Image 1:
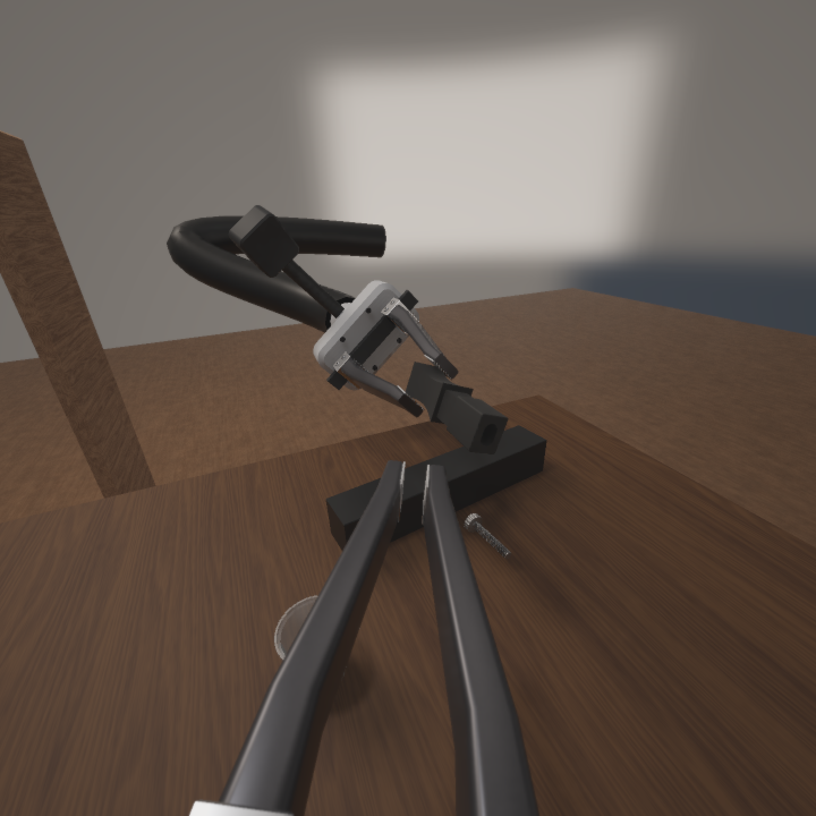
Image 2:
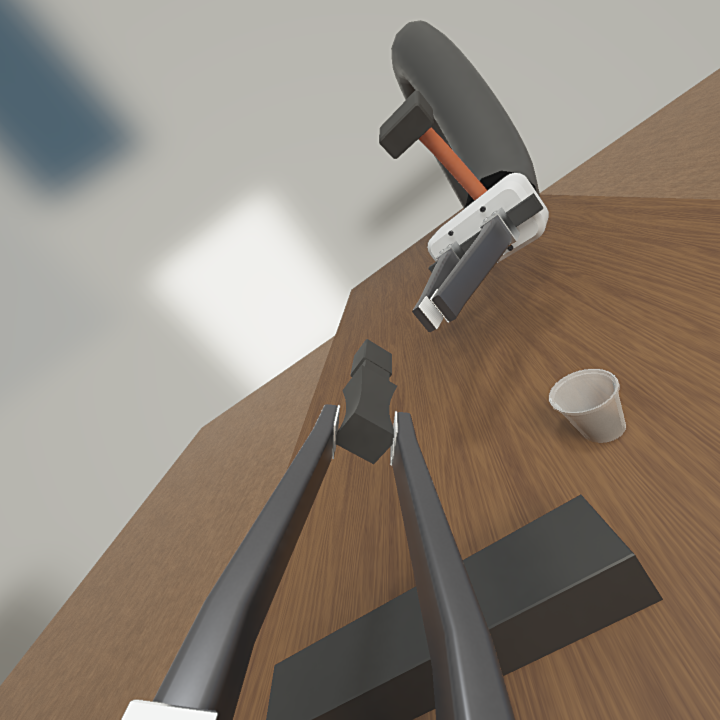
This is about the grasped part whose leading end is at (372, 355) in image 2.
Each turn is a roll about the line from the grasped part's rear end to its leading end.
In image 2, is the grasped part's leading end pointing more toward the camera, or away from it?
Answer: away
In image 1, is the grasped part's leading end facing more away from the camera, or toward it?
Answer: toward
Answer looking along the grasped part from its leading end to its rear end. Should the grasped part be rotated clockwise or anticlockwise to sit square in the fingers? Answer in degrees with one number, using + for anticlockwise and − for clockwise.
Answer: -28
